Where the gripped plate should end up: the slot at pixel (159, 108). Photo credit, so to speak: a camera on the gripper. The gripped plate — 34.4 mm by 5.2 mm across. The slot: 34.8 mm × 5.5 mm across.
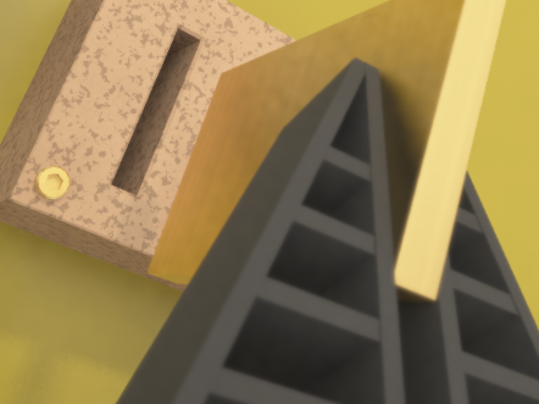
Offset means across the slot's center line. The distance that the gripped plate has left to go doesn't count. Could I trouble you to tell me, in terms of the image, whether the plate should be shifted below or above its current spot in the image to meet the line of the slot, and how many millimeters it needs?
Above, 13.3 mm
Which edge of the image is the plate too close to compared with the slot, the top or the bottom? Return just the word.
bottom
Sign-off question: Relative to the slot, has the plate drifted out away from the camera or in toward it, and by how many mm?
In toward the camera, 9.4 mm
